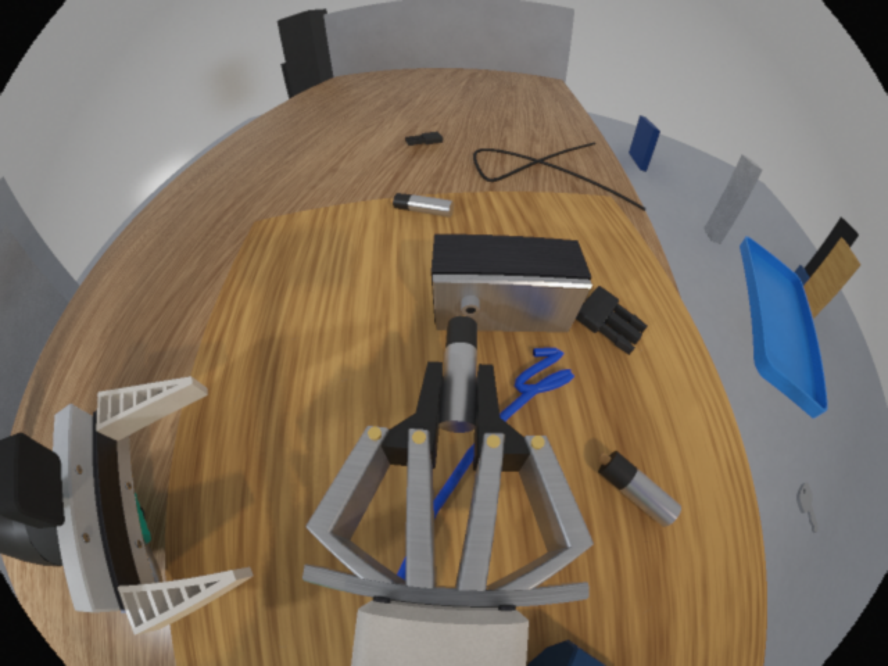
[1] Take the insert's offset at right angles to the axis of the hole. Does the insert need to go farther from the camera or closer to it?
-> Farther from the camera, by 2.8 mm.

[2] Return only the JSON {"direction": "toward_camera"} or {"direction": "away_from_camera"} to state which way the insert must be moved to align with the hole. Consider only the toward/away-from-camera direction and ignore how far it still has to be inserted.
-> {"direction": "away_from_camera"}

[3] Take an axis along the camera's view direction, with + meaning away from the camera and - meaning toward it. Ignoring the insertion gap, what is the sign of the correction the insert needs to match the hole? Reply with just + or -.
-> +

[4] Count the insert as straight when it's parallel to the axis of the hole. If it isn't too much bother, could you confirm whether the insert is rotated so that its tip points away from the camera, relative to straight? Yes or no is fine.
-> Yes

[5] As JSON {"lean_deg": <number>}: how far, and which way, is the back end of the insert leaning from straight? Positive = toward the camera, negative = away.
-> {"lean_deg": 3}

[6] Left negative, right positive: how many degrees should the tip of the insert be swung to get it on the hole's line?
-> -2°

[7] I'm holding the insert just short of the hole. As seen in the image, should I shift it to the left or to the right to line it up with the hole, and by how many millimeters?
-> To the right, 4.0 mm

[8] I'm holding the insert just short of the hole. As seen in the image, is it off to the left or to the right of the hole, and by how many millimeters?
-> To the left, 4.0 mm
